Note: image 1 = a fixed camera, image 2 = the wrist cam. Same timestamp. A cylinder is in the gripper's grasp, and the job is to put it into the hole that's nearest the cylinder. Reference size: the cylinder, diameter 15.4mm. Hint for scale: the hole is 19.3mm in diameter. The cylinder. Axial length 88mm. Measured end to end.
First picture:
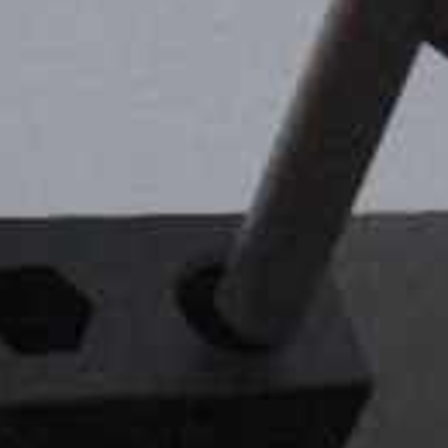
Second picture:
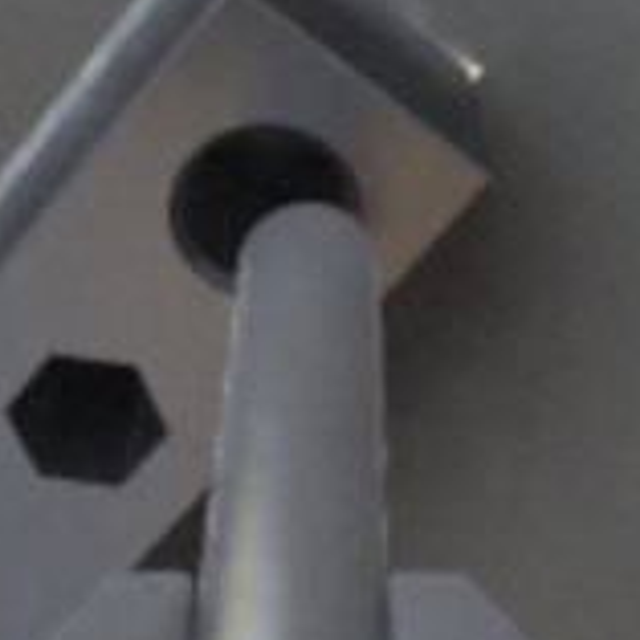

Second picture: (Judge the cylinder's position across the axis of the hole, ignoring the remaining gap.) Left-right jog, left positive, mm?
5.1 mm

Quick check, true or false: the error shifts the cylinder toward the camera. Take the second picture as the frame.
False

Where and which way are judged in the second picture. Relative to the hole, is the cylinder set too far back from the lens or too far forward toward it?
Too far back from the lens, 3.7 mm.
